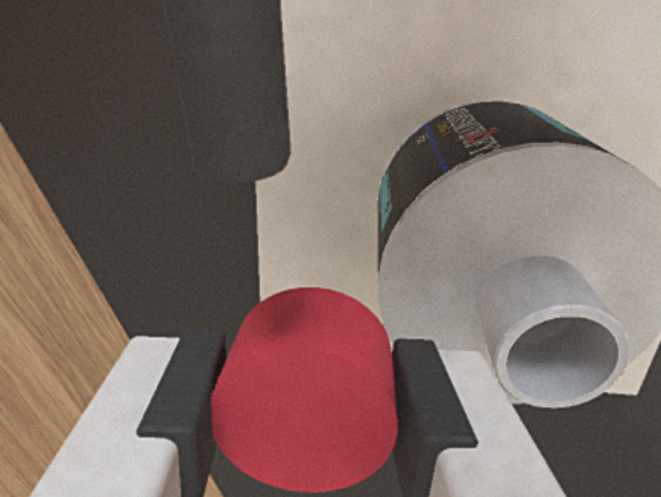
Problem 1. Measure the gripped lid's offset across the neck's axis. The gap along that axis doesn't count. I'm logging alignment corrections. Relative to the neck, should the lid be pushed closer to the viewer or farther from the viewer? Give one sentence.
It should be pushed farther from the viewer.
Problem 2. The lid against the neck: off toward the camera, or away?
toward the camera
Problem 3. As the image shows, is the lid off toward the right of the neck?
No
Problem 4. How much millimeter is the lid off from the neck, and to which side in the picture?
42.7 mm to the left
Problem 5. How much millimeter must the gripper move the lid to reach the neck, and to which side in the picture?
42.7 mm to the right
